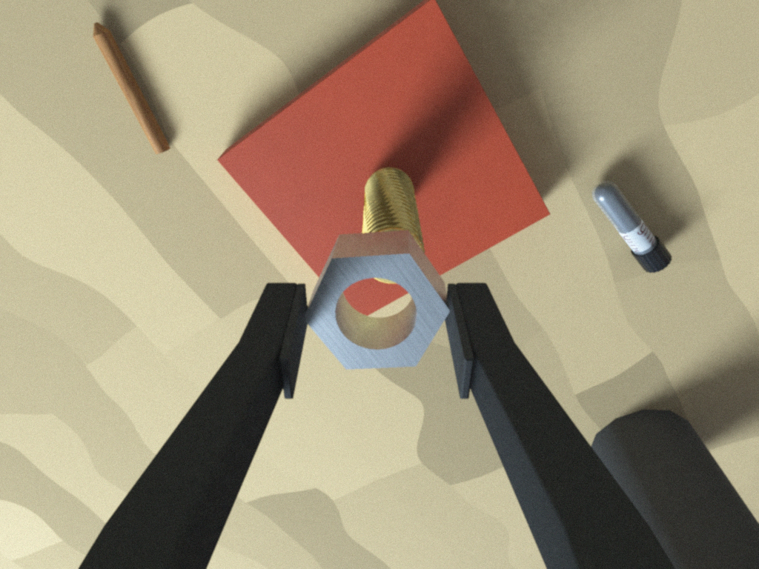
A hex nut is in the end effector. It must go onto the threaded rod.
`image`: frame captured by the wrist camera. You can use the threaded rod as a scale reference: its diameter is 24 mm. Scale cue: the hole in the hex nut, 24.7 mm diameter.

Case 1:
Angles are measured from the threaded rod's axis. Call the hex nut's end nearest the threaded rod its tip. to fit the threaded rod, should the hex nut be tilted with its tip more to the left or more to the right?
left
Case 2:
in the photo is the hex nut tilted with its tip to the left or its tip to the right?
right
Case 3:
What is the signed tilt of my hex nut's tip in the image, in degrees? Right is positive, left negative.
2°
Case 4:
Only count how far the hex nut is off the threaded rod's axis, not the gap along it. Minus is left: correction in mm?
5.5 mm
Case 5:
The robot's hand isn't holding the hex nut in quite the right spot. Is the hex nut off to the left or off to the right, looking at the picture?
It's off to the left.
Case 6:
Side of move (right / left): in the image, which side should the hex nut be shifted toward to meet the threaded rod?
Right
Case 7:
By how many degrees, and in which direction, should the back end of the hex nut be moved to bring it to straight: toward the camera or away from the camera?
7°, away from the camera
